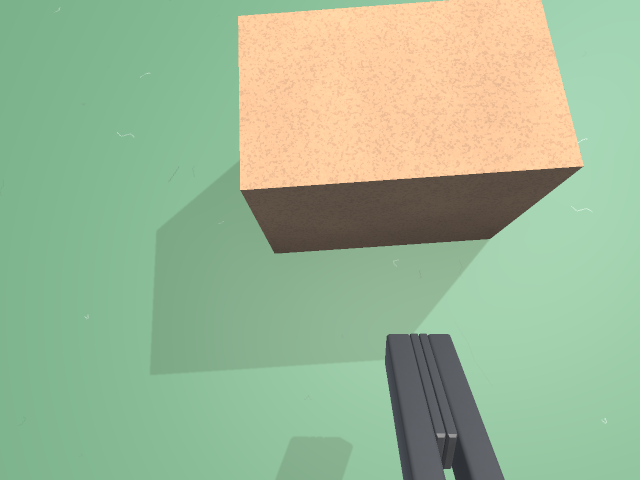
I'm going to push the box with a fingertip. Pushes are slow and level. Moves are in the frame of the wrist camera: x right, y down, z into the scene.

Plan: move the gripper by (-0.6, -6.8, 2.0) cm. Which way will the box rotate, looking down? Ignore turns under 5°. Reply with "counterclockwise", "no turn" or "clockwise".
no turn
